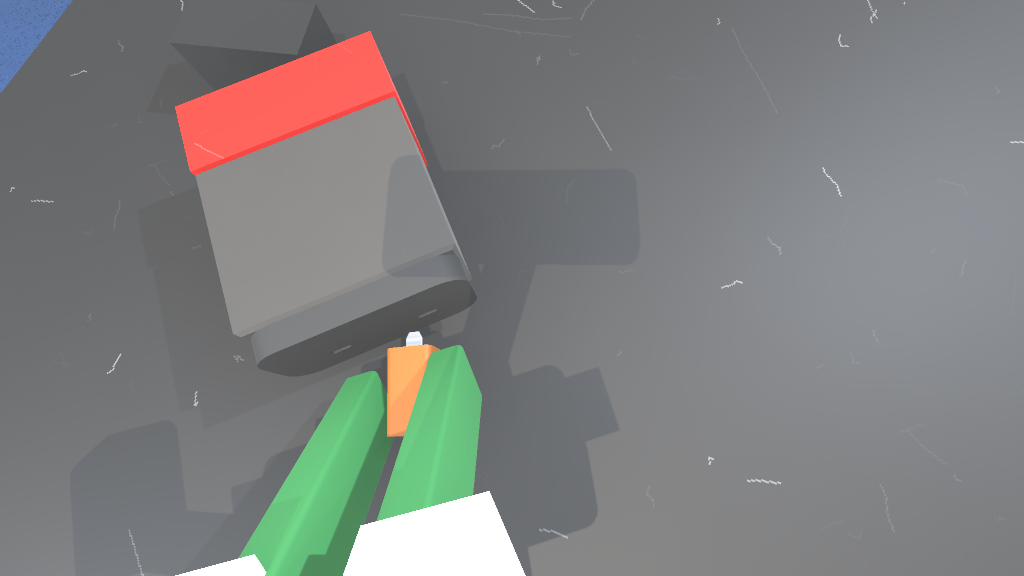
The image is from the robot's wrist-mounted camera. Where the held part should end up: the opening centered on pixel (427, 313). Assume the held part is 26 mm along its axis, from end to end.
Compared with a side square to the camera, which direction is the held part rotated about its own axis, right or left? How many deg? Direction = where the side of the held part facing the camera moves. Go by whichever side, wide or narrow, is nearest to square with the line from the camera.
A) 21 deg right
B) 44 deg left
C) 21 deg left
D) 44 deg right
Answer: C
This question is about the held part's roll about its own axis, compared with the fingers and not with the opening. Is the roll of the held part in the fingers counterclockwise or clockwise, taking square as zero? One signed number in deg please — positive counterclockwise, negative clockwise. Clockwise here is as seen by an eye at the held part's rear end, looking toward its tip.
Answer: 0
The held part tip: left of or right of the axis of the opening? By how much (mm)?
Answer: Left, 4.8 mm
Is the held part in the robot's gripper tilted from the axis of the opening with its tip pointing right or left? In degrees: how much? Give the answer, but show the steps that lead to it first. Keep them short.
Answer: Tip at [414, 332]
10 mm back along its center line: [414, 369]
If it were straight, that would be at [426, 366]
The difference has a component of 12.6 px left
At about 3.94 px/mm, that's 12.6 / 3.94 = 3.2 mm
Its rear end leans asin(3.2 / 10) = 19° that way, so its tip points right
Answer: Right, 19 deg
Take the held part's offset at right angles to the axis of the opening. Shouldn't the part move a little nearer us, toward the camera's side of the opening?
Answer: Yes
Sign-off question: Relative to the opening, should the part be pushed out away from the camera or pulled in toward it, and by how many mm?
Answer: In toward the camera, 9.0 mm
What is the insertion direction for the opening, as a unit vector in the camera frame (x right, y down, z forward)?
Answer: [-0.38, -0.87, 0.30]
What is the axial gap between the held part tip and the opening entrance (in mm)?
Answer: 0.6 mm
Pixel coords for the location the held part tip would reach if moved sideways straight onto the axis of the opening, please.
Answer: [428, 315]
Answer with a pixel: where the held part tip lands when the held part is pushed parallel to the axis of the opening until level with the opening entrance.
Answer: [413, 330]
